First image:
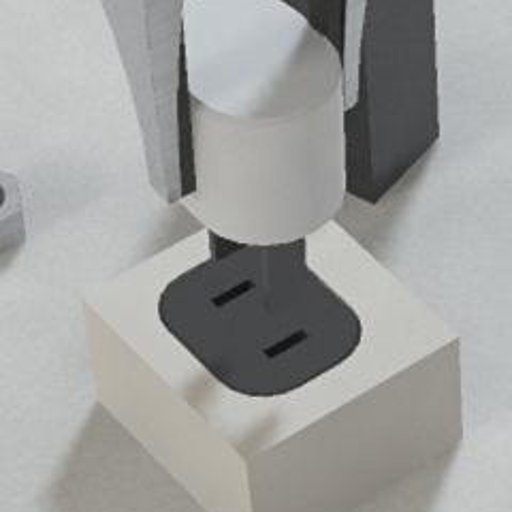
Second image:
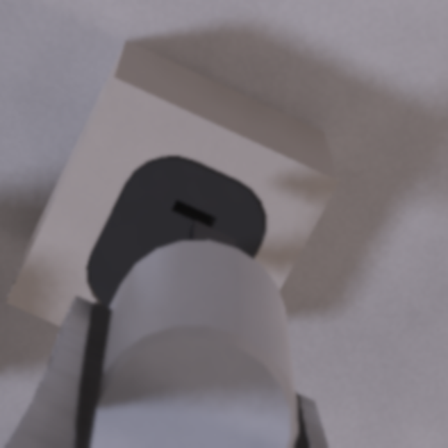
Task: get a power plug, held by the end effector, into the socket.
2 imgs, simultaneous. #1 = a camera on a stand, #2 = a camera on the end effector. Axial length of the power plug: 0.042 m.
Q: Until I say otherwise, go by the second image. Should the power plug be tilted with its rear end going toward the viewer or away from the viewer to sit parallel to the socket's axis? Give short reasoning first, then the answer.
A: Tip at (192, 271)
30 mm back along its center line: (186, 386)
If it were straight, that would be at (188, 393)
The difference has a component of 7.1 px toward the viewer
At about 7.94 px/mm, that's 7.1 / 7.94 = 0.9 mm
Its rear end leans asin(0.9 / 30) = 2° that way, so its tip points away from the viewer
So: away

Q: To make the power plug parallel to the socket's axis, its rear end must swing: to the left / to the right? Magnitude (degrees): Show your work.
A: Tip at (192, 271)
30 mm back along its center line: (186, 386)
If it were straight, that would be at (188, 393)
The difference has a component of 2.3 px to the left
At about 8.89 px/mm, that's 2.3 / 8.89 = 0.3 mm
Its rear end leans asin(0.3 / 30) = 1° that way, so its tip points to the right
So: 1° right

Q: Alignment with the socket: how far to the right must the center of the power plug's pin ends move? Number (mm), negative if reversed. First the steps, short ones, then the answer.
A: Tip at (192, 271), socket at (175, 249)
Gap along the axis ≈ 12.0 mm
Pushed straight in, it lands at (194, 234)
Its miss has a component of 17.6 px to the right
Scale that way ≈ 6.61 px/mm
Offset = 17.6 / 6.61 = 2.7 mm
So: -2.7

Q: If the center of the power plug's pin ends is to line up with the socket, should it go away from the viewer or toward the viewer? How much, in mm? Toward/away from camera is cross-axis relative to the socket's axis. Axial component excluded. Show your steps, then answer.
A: The second image: tip at (192, 271), socket at (175, 249)
The first image: tip at (258, 277), socket at (259, 318)
Let g be the gap along the axis, d the offset away from the second image's camera, and s the offset to the right in the second image
s ≈ 2.7 mm
In the second image it looks 2.9 mm out along the axis: 0.43 g + 0.9 d - 0.02 s = 2.9
In the first image it looks 5.6 mm out along the axis: 0.69 g + 0.43 d - 0.59 s = 5.6
Solving: g = 11.9 mm, d = -2.4 mm
So: 2.4 mm away

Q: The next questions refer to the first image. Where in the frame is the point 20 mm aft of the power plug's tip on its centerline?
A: (252, 173)

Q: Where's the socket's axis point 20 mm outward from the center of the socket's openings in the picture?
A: (249, 218)

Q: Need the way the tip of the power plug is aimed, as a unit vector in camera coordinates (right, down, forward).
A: [-0.05, 0.64, 0.77]

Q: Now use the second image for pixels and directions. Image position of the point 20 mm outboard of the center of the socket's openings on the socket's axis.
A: (170, 315)

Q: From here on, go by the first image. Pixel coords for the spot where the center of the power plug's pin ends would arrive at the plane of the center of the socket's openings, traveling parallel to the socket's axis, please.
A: (264, 336)

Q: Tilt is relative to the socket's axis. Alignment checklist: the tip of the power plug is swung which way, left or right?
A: left

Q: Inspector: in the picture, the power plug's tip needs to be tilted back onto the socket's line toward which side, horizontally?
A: Right
